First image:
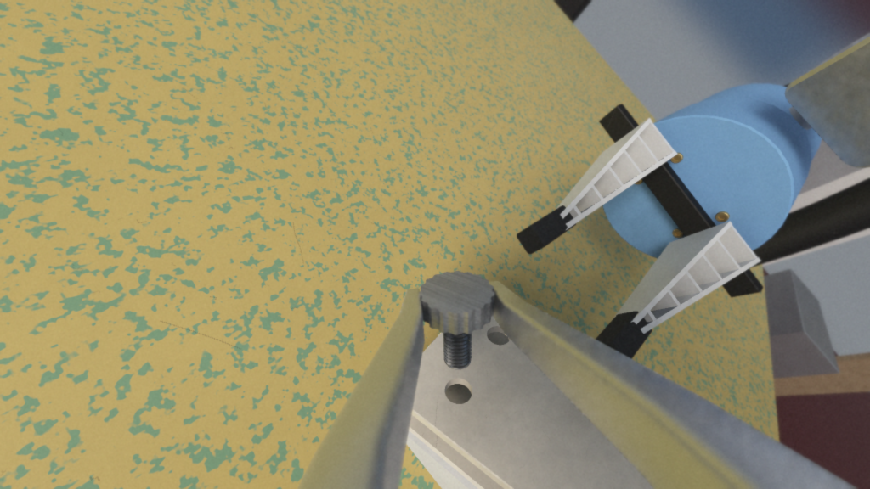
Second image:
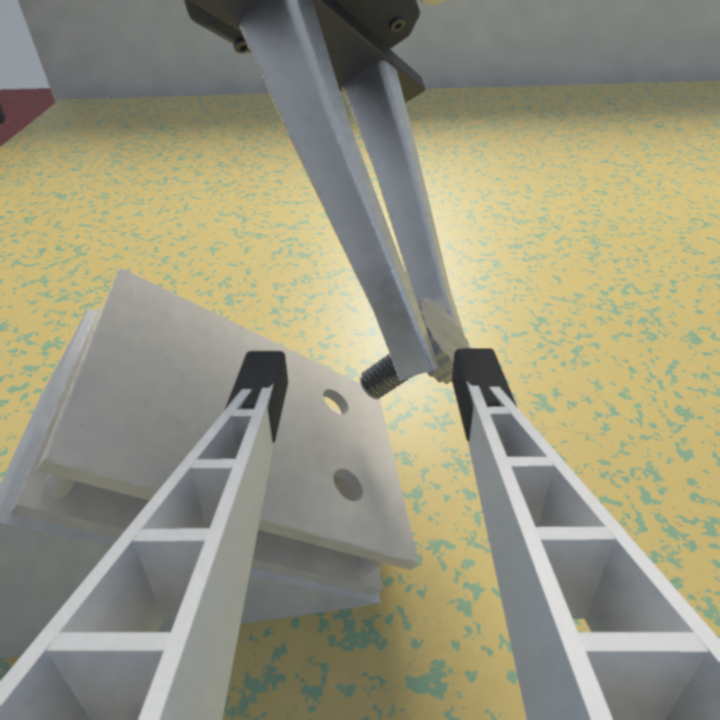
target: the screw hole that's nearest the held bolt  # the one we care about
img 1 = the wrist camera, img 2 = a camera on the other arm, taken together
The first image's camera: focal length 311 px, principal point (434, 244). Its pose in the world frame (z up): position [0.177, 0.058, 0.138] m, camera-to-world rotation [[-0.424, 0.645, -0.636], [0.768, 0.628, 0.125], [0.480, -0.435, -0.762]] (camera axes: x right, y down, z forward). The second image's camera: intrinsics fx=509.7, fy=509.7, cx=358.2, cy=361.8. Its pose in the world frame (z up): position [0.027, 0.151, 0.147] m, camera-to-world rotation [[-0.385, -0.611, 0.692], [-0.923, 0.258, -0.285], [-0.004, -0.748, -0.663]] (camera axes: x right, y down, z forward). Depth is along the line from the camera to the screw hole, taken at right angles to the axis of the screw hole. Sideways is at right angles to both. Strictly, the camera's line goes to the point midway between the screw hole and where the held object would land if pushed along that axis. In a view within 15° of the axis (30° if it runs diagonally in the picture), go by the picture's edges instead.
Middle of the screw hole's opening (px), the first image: (458, 390)
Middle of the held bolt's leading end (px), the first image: (457, 359)
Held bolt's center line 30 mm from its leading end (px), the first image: (456, 290)
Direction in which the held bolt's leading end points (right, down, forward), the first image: [0.04, 0.90, 0.43]
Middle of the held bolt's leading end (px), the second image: (369, 386)
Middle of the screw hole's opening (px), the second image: (336, 401)
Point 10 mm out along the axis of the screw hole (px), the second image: (355, 382)
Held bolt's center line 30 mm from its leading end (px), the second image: (448, 333)
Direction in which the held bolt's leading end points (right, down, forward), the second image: [-0.71, 0.51, 0.48]
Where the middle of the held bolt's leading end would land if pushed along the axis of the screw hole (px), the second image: (344, 411)
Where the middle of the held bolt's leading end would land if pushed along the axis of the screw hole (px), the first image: (457, 380)

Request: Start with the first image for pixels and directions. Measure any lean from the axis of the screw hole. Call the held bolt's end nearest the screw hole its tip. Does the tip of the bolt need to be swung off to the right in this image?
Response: No.

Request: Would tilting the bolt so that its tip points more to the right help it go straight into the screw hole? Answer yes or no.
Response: no

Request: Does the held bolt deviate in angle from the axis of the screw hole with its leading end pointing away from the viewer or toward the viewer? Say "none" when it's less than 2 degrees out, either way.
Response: Toward

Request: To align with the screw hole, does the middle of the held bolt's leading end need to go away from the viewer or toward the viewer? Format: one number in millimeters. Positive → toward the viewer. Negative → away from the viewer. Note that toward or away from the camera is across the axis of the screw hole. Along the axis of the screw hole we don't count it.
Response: 4.1

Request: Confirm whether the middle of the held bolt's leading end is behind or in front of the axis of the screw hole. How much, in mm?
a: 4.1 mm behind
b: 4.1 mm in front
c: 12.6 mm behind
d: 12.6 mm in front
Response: a

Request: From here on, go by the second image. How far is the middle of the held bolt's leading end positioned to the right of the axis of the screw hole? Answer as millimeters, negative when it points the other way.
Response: 4.0

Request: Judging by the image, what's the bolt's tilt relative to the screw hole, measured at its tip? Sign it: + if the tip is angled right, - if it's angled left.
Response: -9°

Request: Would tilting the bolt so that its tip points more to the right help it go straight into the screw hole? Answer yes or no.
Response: yes

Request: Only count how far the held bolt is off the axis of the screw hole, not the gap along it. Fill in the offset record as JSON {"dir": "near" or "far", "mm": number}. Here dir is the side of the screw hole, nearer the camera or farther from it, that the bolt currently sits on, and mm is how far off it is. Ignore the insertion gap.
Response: {"dir": "near", "mm": 0.9}
